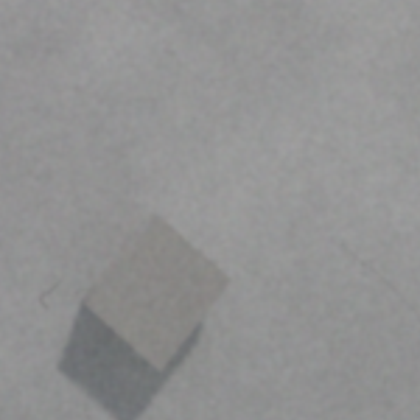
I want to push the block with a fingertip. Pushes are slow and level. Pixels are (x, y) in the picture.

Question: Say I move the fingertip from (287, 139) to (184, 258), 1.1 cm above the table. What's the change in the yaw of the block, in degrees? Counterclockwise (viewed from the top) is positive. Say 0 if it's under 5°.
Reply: 0
